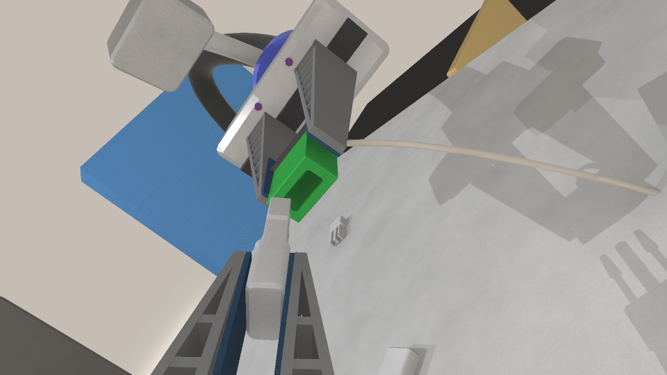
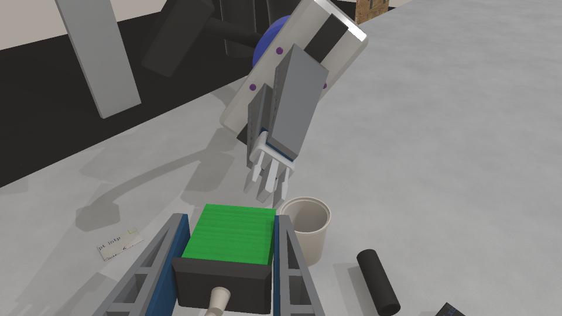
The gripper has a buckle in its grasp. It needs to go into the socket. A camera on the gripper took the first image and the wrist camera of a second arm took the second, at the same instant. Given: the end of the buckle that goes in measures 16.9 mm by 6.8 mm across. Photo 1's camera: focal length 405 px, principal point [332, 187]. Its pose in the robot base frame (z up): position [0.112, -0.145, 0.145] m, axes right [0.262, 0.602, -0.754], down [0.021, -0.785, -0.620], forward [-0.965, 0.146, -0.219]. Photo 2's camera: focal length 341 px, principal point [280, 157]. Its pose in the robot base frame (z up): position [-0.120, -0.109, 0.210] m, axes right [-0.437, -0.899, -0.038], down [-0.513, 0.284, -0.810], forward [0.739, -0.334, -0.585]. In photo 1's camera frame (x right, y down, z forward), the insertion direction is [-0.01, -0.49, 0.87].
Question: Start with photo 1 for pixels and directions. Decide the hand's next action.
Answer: Roll the buckle 32 deg clockwise, as seen from its rear end. Move the buckle 6.3 mm right and 4.1 mm toward the camera. Then guide it straight in.
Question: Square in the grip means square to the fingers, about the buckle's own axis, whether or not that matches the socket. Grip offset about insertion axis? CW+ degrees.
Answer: +3°
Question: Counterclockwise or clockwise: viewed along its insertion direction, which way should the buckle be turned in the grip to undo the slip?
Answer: It should be turned counterclockwise in the grip.
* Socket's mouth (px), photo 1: [301, 191]
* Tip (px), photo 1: [280, 216]
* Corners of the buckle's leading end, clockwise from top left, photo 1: [270, 197], [291, 198], [289, 234], [270, 233]
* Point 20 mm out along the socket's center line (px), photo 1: [298, 222]
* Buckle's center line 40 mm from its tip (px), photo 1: [266, 304]
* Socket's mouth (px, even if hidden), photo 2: [241, 222]
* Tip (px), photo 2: [263, 196]
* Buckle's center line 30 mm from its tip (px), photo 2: [273, 160]
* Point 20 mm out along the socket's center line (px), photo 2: [250, 190]
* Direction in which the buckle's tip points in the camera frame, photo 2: [-0.10, 0.46, -0.88]
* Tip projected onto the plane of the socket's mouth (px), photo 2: [259, 215]
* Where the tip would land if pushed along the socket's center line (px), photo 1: [283, 198]
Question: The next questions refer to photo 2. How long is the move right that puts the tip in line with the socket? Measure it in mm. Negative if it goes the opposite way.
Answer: -5.6
